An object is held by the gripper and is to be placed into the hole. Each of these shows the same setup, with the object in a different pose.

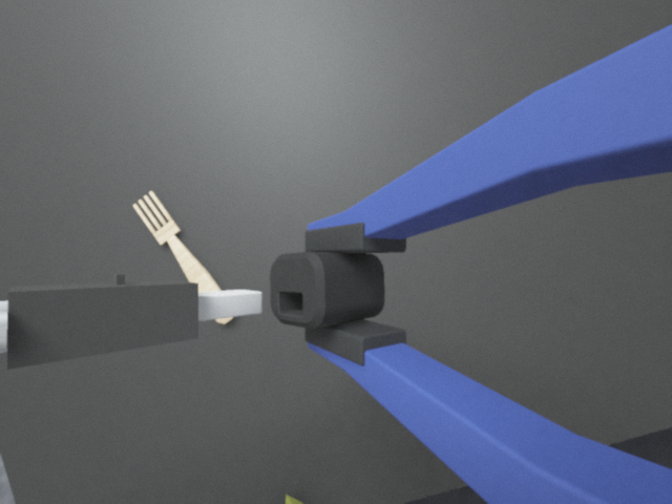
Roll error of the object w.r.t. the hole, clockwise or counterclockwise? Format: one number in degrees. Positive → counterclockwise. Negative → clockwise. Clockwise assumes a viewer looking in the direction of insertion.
-1.9
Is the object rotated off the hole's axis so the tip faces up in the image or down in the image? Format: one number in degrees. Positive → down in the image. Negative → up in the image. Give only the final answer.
0.1
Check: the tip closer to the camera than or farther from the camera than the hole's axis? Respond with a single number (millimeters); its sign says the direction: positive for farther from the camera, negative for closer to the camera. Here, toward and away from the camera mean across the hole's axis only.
6
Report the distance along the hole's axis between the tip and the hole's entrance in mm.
10 mm

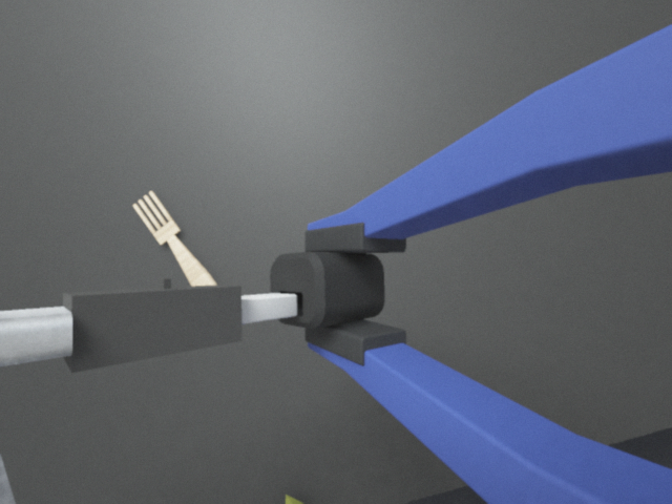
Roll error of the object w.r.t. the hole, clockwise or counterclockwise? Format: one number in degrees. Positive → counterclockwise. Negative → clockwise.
0.0
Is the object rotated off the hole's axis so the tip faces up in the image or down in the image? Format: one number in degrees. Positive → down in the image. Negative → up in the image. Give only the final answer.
0.0
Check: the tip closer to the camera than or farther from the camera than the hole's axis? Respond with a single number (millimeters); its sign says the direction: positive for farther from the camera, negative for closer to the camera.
0
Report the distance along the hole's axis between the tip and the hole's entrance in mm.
2 mm

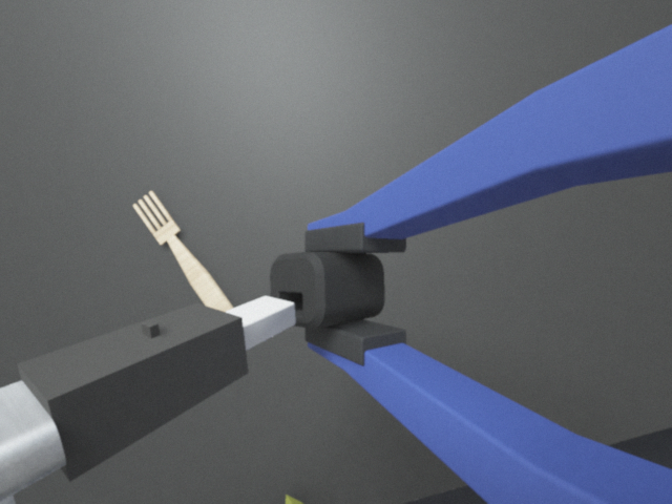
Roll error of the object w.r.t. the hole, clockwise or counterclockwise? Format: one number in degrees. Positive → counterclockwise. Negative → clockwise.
-9.1
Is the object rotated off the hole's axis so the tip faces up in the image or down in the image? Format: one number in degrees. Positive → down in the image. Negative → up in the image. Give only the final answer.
-13.6
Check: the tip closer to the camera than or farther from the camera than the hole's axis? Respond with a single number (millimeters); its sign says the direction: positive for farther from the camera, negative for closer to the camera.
-6
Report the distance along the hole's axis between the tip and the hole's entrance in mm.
8 mm

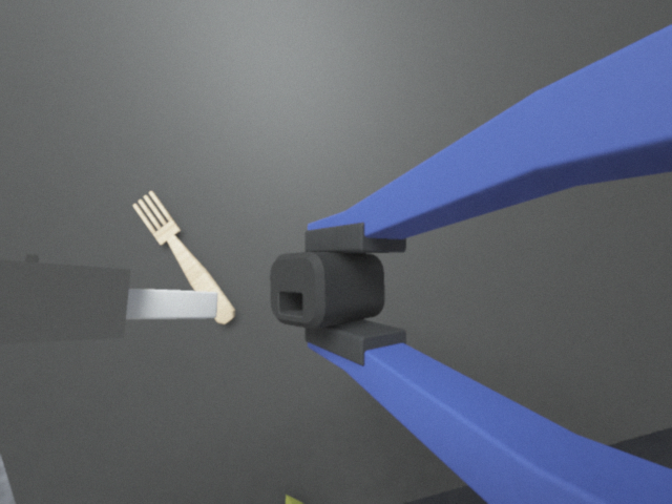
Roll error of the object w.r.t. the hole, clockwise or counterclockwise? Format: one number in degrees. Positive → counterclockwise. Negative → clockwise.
5.8
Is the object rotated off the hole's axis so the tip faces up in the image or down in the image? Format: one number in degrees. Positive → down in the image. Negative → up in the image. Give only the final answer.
6.2
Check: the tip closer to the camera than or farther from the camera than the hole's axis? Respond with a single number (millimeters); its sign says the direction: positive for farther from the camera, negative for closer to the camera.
0
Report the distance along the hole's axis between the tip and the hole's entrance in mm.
26 mm

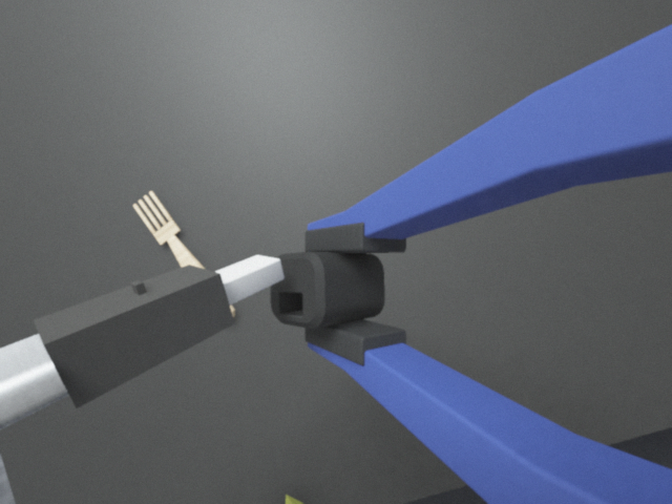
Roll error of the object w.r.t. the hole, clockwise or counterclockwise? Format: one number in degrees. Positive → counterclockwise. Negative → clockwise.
-9.2
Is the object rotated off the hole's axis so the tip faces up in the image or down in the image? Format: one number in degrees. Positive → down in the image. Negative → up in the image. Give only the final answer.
-19.9
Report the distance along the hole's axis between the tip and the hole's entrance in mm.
7 mm

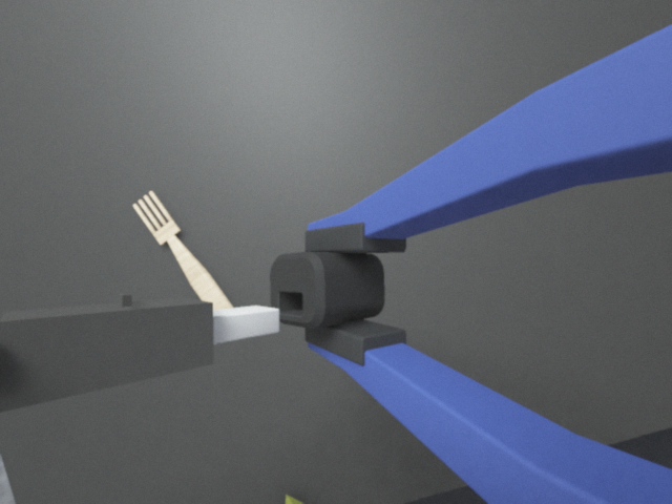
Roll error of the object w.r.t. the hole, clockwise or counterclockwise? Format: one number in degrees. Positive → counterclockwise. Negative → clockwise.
-0.7
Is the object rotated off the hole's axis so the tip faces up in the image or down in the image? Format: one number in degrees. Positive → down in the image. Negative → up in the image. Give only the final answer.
0.0
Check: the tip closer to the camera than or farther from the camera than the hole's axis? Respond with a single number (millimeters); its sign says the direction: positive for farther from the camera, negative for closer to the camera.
-3
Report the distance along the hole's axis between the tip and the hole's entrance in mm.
11 mm

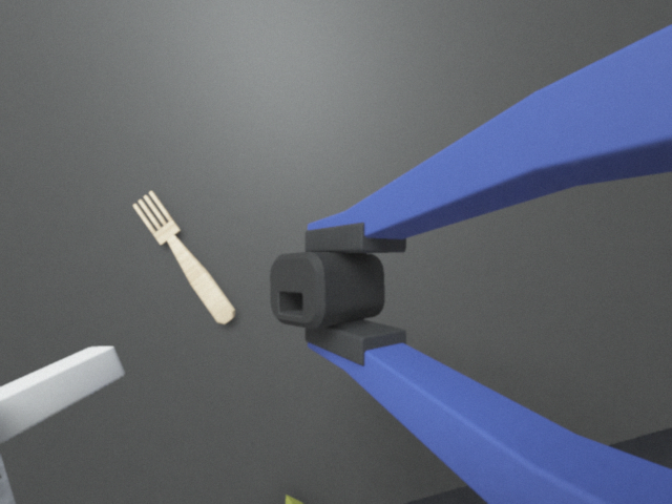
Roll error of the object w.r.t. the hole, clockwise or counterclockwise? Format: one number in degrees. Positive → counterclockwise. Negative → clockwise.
6.0
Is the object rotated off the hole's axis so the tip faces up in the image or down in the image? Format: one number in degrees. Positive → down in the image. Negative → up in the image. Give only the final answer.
-19.3
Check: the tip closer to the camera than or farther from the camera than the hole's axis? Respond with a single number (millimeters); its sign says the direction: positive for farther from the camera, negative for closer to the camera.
-1
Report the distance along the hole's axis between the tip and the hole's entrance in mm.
49 mm

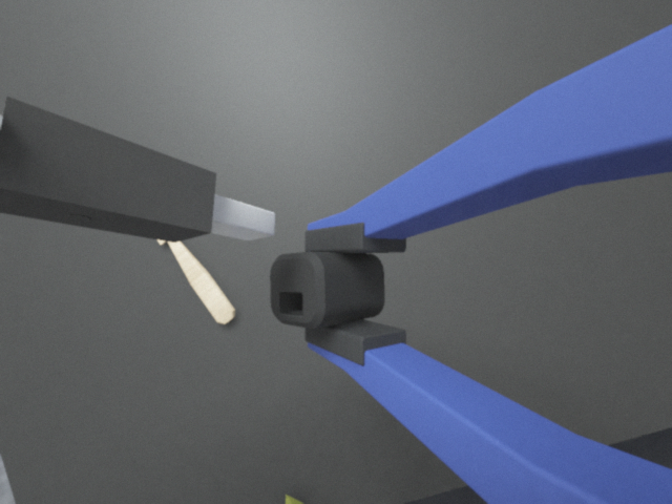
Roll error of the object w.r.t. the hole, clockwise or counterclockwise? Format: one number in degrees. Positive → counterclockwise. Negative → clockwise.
3.1
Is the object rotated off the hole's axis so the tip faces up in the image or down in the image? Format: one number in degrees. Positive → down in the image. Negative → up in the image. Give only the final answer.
7.4
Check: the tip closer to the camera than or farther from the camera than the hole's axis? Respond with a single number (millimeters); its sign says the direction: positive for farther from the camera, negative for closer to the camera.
-4
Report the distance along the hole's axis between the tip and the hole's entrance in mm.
13 mm
